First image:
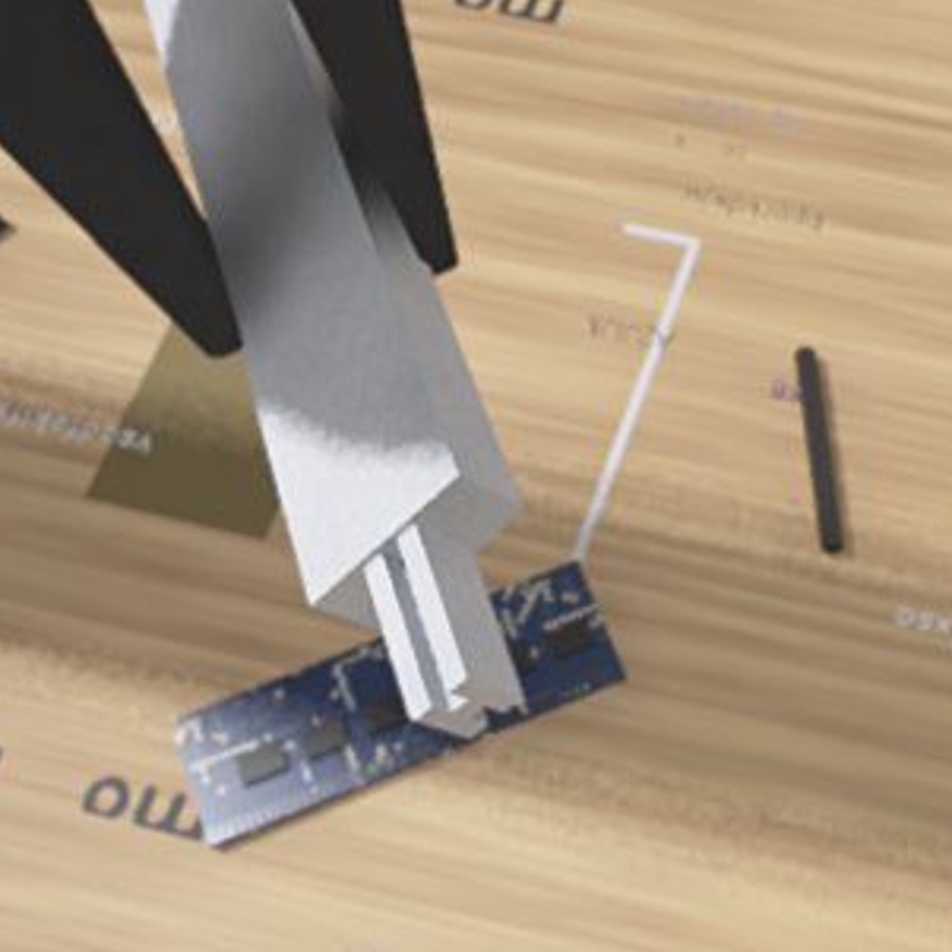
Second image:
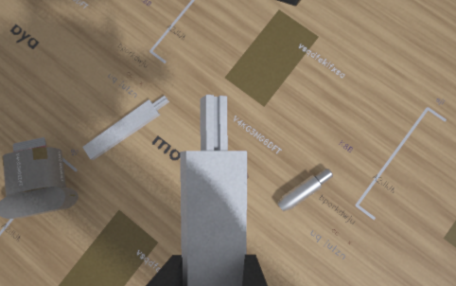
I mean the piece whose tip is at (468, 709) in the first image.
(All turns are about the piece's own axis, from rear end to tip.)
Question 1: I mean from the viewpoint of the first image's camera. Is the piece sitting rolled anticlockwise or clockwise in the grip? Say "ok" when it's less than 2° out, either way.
Anticlockwise
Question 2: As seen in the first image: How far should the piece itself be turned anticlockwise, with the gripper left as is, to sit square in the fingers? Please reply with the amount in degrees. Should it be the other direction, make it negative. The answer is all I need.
-26.2
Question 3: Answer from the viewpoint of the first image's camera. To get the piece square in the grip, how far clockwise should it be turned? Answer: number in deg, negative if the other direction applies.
26.2
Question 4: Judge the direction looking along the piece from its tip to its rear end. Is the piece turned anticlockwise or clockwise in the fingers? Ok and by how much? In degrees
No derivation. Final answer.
26.2° anticlockwise
